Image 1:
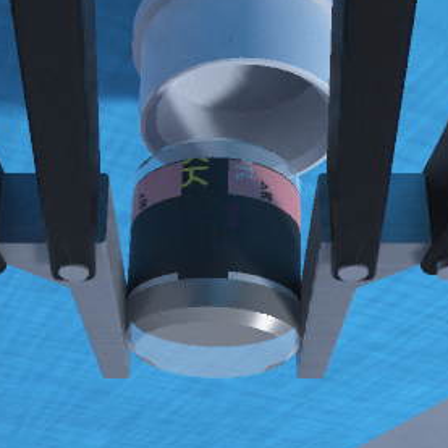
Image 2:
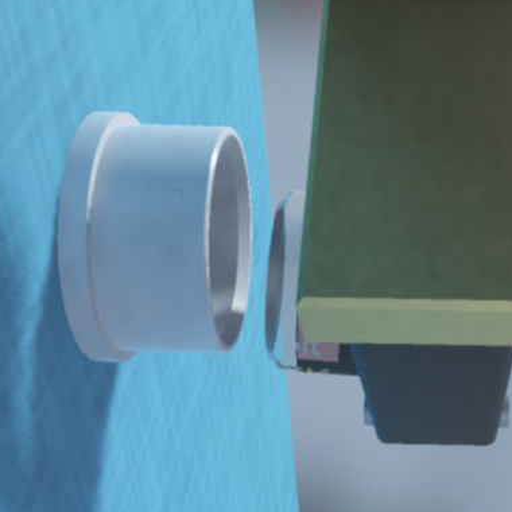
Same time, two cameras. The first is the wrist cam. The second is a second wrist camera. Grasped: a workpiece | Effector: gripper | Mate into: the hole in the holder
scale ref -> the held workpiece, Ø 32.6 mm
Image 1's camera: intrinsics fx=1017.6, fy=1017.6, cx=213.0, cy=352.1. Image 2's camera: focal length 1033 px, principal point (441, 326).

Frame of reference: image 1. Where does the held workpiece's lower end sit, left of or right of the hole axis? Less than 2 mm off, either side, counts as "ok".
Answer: Left

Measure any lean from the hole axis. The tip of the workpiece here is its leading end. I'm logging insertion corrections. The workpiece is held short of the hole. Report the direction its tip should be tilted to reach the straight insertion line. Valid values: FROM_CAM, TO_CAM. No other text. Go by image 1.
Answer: FROM_CAM

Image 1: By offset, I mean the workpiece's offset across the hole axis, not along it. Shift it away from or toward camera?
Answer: Toward
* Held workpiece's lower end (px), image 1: (217, 177)
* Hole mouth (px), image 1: (241, 129)
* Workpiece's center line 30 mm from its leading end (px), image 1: (213, 317)
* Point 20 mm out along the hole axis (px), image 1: (242, 216)
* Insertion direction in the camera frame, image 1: [0.01, -0.91, 0.42]
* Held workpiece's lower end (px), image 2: (275, 279)
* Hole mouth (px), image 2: (231, 241)
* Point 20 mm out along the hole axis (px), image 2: (343, 244)
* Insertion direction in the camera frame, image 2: [-1.00, -0.03, -0.01]
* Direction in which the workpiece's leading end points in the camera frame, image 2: [-1.00, -0.08, -0.06]
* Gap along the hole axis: 7.7 mm
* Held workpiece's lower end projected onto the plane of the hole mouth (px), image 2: (233, 278)
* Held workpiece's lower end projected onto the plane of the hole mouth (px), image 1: (217, 145)
